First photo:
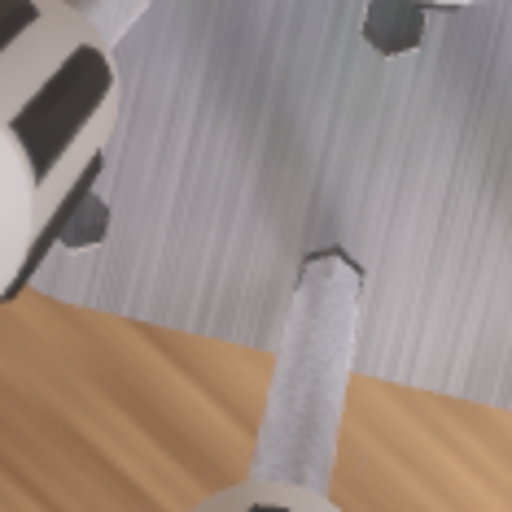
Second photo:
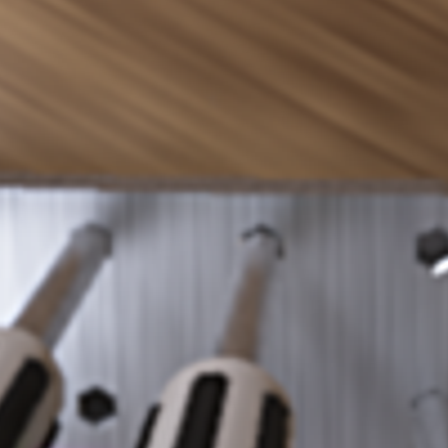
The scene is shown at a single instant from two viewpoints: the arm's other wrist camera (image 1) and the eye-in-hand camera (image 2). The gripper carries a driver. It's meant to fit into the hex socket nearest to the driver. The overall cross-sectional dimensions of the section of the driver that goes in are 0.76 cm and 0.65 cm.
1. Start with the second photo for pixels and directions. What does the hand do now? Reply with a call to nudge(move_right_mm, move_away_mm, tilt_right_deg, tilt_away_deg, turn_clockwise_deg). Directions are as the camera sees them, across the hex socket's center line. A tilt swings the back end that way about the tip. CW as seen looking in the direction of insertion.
nudge(0.0, 0.0, 0, 0, 0)
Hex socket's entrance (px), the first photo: x=330, y=280
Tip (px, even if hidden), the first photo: x=329, y=284
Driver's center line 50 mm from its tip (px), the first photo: x=295, y=446
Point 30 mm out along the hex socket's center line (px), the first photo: x=312, y=367
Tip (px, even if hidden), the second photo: x=261, y=250
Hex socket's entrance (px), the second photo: x=262, y=248
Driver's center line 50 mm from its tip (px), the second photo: x=242, y=344
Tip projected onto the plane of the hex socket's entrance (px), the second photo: x=262, y=248
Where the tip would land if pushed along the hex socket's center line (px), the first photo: x=330, y=280
